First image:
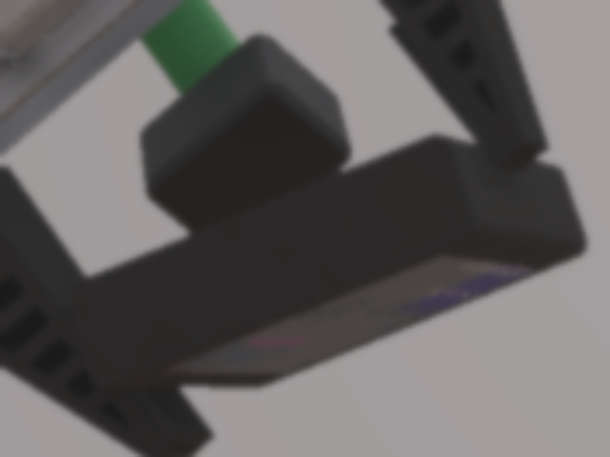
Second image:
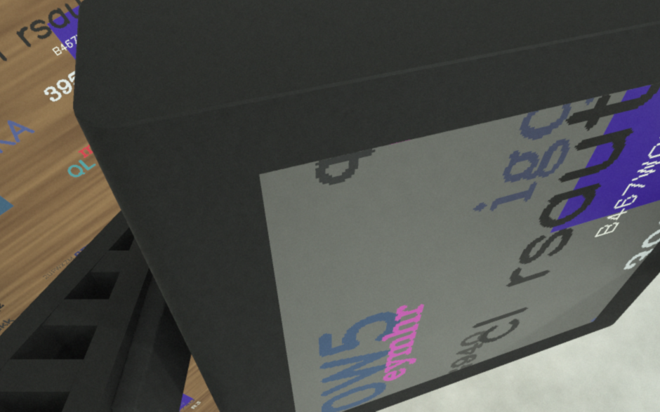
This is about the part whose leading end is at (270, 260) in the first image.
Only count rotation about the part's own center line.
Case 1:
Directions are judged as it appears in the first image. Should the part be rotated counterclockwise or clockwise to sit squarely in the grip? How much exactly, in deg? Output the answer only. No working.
19° counterclockwise

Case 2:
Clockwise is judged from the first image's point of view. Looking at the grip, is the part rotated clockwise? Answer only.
yes
